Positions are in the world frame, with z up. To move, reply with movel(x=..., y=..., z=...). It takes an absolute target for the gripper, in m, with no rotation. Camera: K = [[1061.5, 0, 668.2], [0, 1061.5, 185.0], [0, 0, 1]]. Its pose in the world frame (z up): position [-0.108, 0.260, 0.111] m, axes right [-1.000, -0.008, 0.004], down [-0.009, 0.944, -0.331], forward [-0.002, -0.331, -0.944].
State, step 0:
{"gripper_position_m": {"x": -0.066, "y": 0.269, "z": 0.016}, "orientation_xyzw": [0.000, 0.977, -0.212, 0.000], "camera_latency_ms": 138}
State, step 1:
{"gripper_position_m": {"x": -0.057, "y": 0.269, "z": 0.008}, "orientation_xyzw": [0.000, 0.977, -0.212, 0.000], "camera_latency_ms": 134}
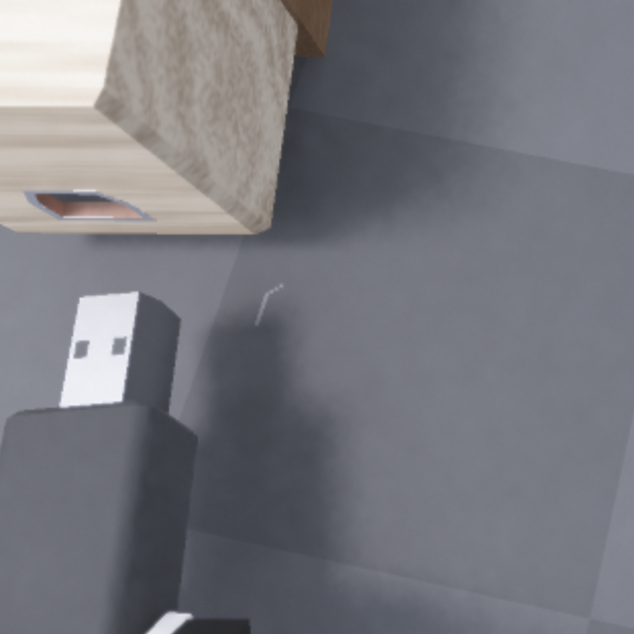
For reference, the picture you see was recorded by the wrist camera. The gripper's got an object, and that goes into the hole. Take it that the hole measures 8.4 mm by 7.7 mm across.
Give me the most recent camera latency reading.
134 ms
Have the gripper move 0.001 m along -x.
movel(x=-0.058, y=0.269, z=0.008)
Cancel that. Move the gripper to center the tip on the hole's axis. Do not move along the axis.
movel(x=-0.053, y=0.269, z=0.011)
